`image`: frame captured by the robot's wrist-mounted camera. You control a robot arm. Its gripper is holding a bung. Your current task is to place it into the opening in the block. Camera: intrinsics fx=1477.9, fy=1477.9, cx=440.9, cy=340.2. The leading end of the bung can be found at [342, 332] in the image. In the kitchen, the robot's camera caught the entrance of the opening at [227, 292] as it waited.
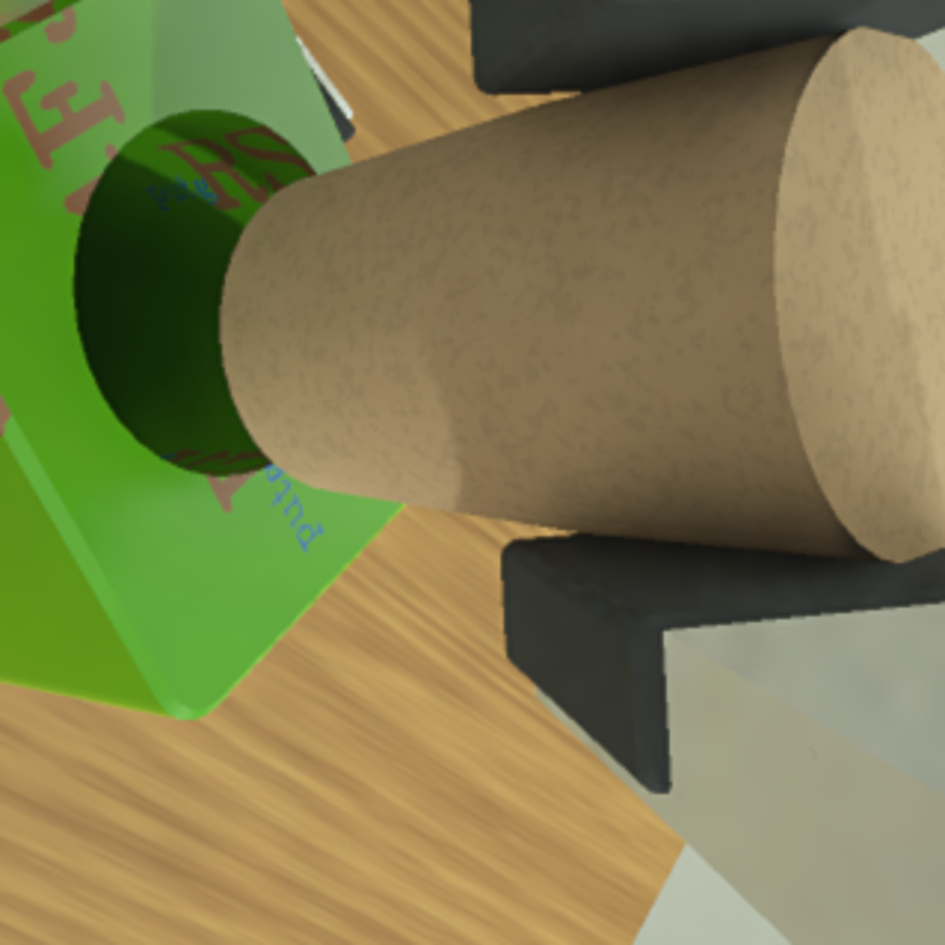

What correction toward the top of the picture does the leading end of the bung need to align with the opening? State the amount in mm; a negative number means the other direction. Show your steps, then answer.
Leading end at [342, 332], opening at [227, 292]
Gap along the axis ≈ 9.1 mm
Pushed straight in, it lands at [258, 337]
Its miss has a component of 46.9 px toward the bottom of the picture
Scale that way ≈ 13.06 px/mm
Offset = 46.9 / 13.06 = 3.6 mm
Final answer: 3.6
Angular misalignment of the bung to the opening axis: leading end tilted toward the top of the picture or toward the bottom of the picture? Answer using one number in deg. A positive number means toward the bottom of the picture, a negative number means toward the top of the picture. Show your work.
Leading end at [342, 332]
30 mm back along its center line: [696, 308]
If it were straight, that would be at [697, 312]
The difference has a component of 4.5 px toward the top of the picture
At about 16.7 px/mm, that's 4.5 / 16.7 = 0.3 mm
Its rear end leans asin(0.3 / 30) = 1° that way, so its leading end points toward the bottom of the picture
Final answer: 1
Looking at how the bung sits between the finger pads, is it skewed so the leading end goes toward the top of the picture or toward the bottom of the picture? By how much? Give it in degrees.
1° down
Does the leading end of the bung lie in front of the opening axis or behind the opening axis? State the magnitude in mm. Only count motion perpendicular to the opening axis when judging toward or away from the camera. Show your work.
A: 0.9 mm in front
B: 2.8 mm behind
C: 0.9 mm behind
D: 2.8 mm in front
Leading end at [342, 332], opening at [227, 292]
Gap along the axis ≈ 9.1 mm
Pushed straight in, it lands at [258, 337]
Its miss has a component of 27.3 px away from the viewer
Scale that way ≈ 9.89 px/mm
Offset = 27.3 / 9.89 = 2.8 mm
Final answer: B
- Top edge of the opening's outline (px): [213, 109]
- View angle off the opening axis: 41°
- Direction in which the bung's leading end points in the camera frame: [-0.75, 0.05, 0.66]
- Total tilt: 1°
